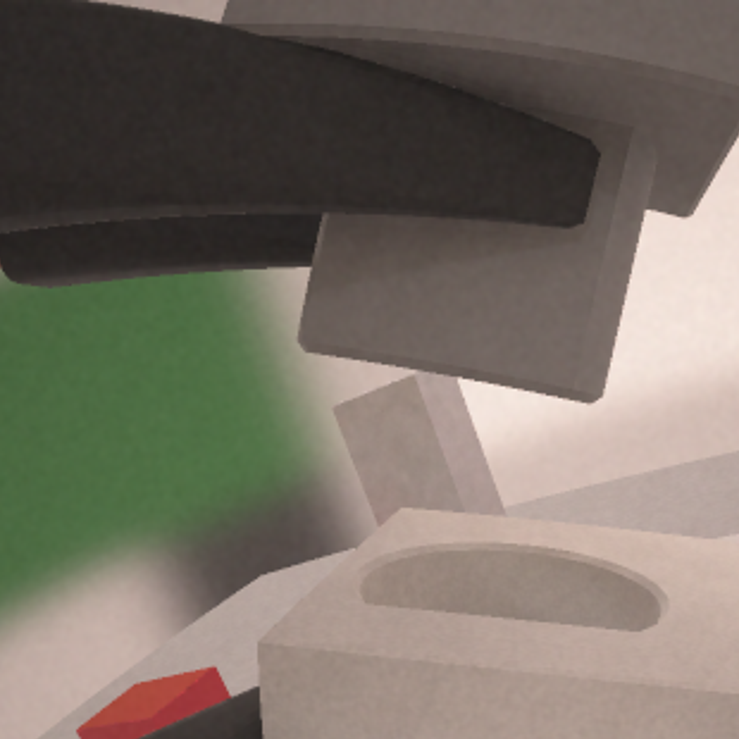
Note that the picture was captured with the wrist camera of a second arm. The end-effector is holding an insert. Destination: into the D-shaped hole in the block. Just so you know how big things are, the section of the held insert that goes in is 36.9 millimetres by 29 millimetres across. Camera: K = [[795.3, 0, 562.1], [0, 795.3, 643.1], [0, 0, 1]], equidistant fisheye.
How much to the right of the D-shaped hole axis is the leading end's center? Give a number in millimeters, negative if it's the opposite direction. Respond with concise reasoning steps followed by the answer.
Leading end at [448, 375], D-shaped hole at [511, 584]
Gap along the axis ≈ 28.1 mm
Pushed straight in, it lands at [434, 598]
Its miss has a component of 75.9 px left
Scale that way ≈ 7.54 px/mm
Offset = 75.9 / 7.54 = 10.1 mm
Answer: -10.1

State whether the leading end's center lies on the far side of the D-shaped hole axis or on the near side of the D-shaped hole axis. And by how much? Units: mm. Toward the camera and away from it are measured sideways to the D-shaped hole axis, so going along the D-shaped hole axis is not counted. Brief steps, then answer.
Leading end at [448, 375], D-shaped hole at [511, 584]
Gap along the axis ≈ 28.1 mm
Pushed straight in, it lands at [434, 598]
Its miss has a component of 19.0 px to the near side
Scale that way ≈ 2.37 px/mm
Offset = 19.0 / 2.37 = 8.0 mm
Answer: Near side, 8.0 mm

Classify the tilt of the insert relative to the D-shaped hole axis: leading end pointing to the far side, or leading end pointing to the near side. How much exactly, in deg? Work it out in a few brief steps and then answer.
If it were straight, the insert would be seen about 87° from end-on
It's seen about 90° from end-on
Its back end leans 90 - 87 = 3° to the far side, so its leading end points to the near side
Answer: Near side, 3 degrees

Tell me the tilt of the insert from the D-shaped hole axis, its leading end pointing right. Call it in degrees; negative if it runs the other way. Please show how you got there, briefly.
Leading end at [448, 375]
30 mm back along its center line: [502, 139]
If it were straight, that would be at [471, 132]
The difference has a component of 30.9 px right
At about 8.48 px/mm, that's 30.9 / 8.48 = 3.6 mm
Its back end leans asin(3.6 / 30) = 7° that way, so its leading end points left
Answer: -7
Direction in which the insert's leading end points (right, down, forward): [-0.21, 0.93, 0.30]
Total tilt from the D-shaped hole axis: 8 degrees
